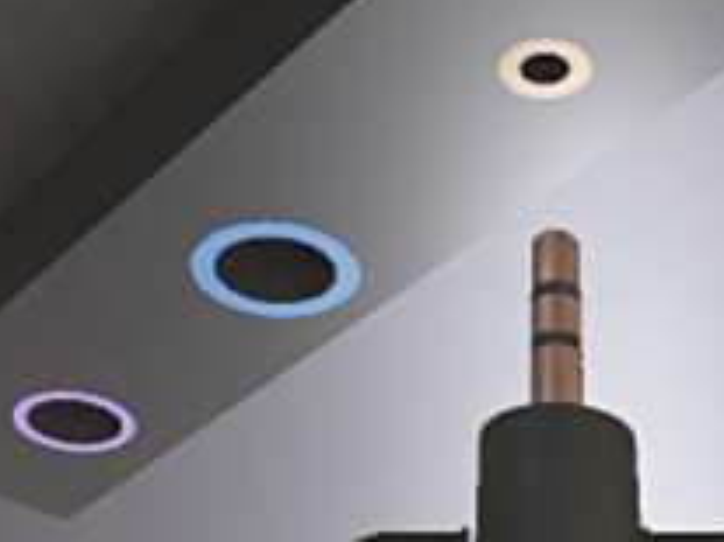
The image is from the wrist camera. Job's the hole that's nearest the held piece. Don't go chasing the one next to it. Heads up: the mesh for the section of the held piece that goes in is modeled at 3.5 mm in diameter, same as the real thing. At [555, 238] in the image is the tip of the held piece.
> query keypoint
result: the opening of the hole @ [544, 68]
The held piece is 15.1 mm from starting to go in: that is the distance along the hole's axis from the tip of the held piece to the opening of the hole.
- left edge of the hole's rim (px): [518, 69]
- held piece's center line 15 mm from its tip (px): [557, 457]
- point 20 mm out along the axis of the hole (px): [555, 304]
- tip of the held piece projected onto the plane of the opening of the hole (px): [547, 67]
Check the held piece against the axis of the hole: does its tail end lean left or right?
left
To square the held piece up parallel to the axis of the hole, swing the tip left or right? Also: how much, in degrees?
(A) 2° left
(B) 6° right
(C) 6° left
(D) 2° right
A
